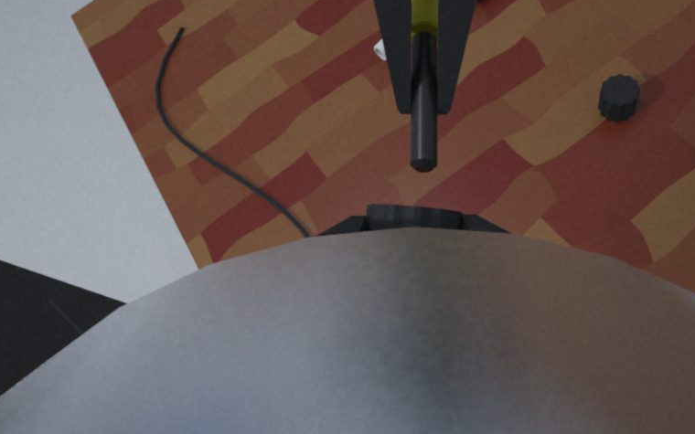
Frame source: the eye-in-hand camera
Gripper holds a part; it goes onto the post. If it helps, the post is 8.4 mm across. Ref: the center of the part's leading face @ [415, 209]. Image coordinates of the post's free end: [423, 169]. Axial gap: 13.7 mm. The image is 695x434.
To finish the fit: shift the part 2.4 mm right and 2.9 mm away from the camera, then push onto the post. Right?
Not yet. Swing the part's back end 4.3° right and 16.1° toward the camera, pivoting on its leading end. Then make that move, and push it straight on.
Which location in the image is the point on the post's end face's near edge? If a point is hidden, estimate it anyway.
[423, 165]
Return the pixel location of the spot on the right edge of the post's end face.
[432, 169]
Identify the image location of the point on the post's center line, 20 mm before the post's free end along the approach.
[423, 233]
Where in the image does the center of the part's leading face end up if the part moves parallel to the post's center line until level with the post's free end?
[415, 165]
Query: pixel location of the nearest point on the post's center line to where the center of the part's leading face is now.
[423, 212]
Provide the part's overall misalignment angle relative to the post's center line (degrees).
16.7
